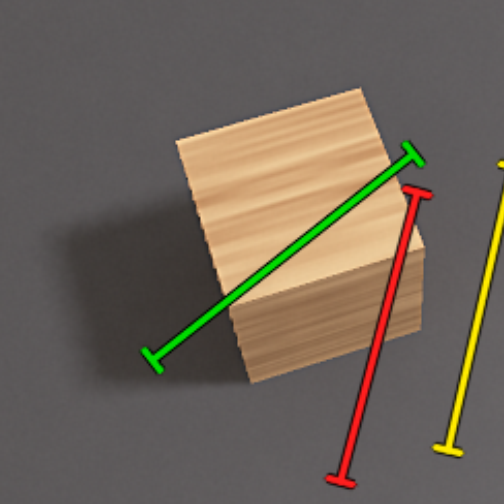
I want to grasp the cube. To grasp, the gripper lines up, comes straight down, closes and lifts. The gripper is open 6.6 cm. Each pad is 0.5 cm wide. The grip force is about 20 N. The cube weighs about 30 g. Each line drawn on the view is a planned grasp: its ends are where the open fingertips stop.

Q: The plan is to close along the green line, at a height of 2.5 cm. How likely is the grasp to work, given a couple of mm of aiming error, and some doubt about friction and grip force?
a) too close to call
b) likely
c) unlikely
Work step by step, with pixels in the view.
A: Open fingertips: (152, 360) and (413, 154)
Way in: clear.
The fingers overlap it by 1.2 cm from their tips.
Width at the pads: 4.2 cm
Once gripped, the pads press on it about 20° from head-on.
Weight: about 30 g
Center of mass: (304, 240), 0.4 cm horizontally from the middle of where it's gripped
The pads can hold that.
Answer: b
